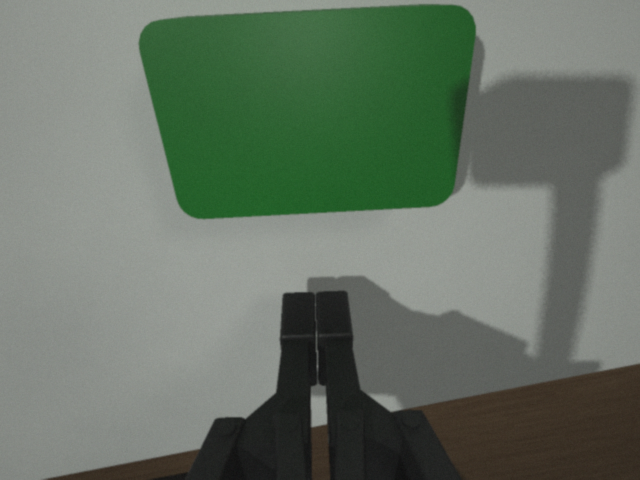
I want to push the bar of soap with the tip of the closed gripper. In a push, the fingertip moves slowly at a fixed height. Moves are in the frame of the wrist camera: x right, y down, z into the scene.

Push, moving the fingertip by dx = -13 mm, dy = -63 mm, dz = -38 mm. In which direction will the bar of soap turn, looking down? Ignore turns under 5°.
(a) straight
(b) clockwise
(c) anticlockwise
b
